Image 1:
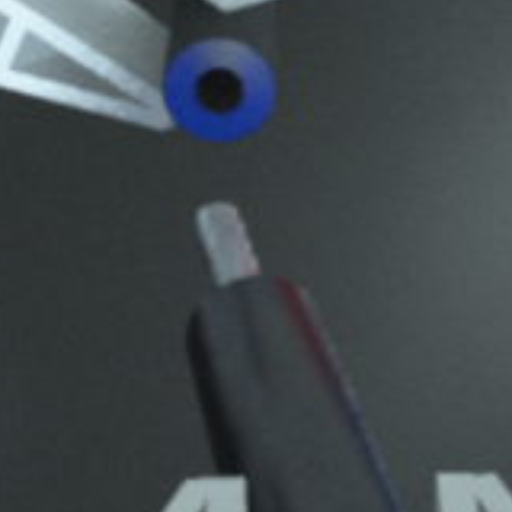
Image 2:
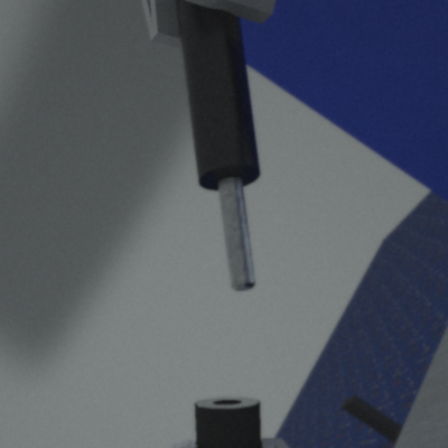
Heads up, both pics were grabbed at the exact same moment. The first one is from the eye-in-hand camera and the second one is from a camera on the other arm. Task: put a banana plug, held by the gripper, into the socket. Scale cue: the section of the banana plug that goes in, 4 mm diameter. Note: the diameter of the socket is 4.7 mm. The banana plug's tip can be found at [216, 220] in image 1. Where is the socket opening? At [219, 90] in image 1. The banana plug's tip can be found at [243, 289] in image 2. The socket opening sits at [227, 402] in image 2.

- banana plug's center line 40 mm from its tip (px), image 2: [212, 44]
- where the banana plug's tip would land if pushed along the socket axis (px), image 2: [246, 399]
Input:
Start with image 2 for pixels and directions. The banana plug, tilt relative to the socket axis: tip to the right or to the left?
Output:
right
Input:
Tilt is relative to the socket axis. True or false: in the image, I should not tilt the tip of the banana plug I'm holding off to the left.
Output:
False
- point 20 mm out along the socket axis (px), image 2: [223, 276]
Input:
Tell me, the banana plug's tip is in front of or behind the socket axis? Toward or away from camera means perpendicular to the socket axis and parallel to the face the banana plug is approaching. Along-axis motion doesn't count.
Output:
behind
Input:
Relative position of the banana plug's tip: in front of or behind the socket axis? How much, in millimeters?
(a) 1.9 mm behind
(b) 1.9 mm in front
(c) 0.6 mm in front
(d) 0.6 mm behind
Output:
a
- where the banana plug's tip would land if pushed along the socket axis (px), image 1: [221, 127]
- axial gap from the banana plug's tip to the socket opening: 18.0 mm
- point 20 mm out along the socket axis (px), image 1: [213, 191]
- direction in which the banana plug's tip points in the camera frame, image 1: [-0.19, -0.46, 0.87]
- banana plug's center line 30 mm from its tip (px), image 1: [286, 432]
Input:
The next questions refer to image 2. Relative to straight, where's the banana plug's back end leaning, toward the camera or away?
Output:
It's leaning away from the camera.
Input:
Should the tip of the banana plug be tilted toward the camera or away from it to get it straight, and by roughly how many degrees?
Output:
Away from the camera, 9°
